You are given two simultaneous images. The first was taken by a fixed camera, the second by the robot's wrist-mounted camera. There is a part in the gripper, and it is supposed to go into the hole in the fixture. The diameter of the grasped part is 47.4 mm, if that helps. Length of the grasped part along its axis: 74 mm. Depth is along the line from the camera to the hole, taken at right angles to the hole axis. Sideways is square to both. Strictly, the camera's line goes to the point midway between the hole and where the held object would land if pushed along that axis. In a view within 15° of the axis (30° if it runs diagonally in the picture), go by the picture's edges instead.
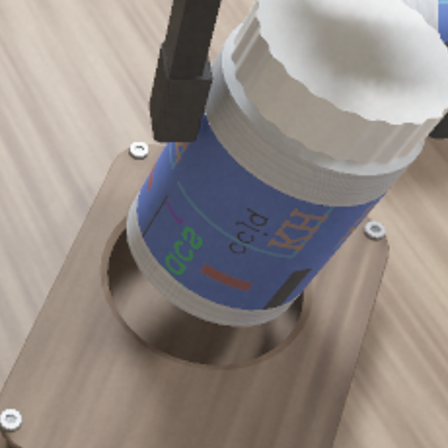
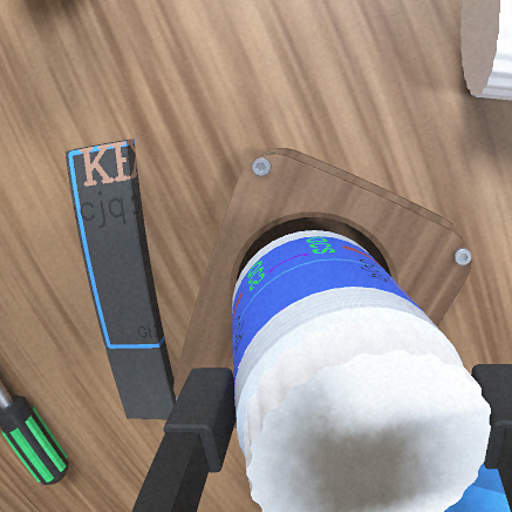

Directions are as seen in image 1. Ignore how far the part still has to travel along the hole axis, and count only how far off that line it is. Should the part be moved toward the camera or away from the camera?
toward the camera
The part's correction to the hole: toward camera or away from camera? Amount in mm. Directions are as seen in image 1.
Toward camera, 1.0 mm.
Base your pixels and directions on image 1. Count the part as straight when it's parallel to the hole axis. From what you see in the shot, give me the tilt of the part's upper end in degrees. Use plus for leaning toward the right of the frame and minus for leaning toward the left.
11.7°
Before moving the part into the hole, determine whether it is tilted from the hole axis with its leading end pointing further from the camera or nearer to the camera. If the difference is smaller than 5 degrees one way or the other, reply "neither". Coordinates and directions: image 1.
nearer
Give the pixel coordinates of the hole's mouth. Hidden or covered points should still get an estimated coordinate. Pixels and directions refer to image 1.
(205, 276)
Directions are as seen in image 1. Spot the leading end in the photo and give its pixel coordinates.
(210, 252)
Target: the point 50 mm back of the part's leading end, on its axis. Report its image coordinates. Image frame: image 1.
(302, 122)
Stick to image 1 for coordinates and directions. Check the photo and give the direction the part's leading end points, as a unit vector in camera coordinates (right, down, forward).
[-0.23, 0.58, 0.78]
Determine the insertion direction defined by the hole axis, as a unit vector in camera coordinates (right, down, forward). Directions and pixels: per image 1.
[0.01, 0.56, 0.83]
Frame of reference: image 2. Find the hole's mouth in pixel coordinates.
(313, 295)
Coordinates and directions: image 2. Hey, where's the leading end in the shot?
(309, 304)
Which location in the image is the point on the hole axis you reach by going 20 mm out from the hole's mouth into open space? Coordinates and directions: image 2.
(308, 323)
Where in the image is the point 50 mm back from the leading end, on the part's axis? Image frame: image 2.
(345, 391)
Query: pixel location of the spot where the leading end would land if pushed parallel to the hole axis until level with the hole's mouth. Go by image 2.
(312, 291)
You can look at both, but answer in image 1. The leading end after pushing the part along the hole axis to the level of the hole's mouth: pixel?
(204, 273)
